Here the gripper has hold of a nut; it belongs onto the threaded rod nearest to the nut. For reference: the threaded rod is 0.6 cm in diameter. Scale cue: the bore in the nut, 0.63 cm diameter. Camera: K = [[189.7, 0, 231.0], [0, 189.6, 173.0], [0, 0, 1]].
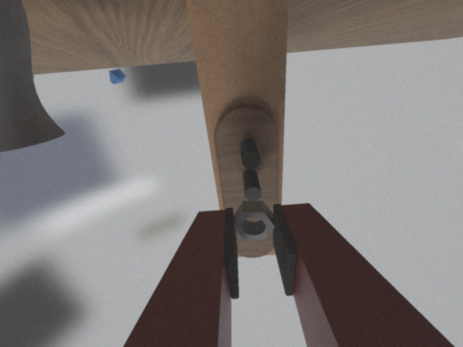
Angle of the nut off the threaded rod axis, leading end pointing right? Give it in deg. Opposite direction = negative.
6

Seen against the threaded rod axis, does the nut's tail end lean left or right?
Left
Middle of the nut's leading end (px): (253, 213)
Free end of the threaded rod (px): (253, 194)
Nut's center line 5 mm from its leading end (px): (253, 226)
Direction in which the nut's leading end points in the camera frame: [0.11, -0.50, 0.86]
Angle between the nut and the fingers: 6 degrees
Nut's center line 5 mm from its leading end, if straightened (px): (255, 226)
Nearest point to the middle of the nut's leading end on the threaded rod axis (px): (256, 214)
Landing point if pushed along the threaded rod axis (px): (250, 193)
